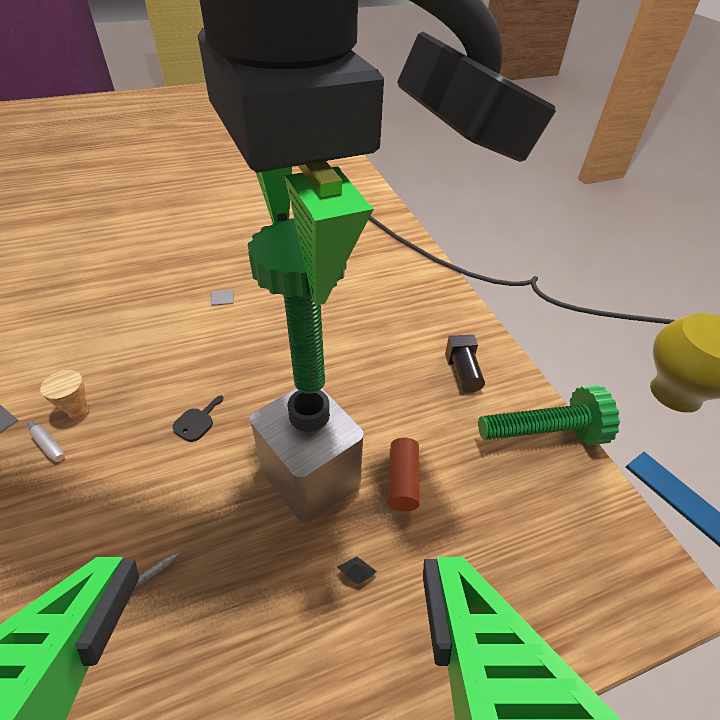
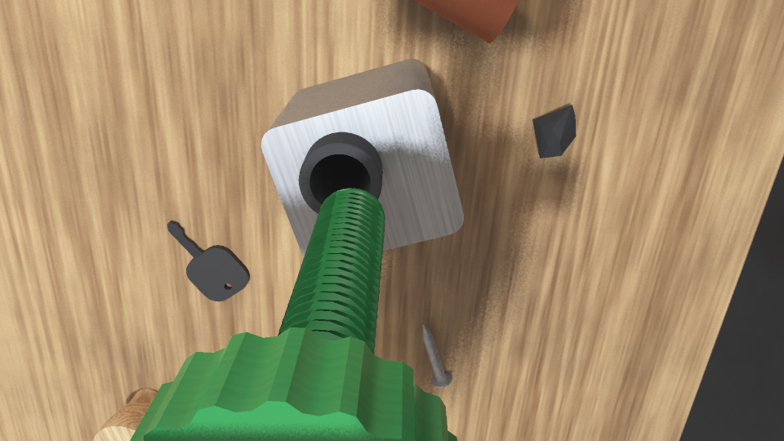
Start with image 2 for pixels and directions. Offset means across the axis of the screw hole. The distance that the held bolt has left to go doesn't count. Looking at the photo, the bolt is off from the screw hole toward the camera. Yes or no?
Yes
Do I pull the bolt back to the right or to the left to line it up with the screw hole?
left
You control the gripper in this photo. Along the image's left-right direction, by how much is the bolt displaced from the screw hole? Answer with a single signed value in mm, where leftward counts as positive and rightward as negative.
-5.9 mm
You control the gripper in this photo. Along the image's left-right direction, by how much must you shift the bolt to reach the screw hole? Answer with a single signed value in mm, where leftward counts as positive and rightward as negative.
+5.9 mm
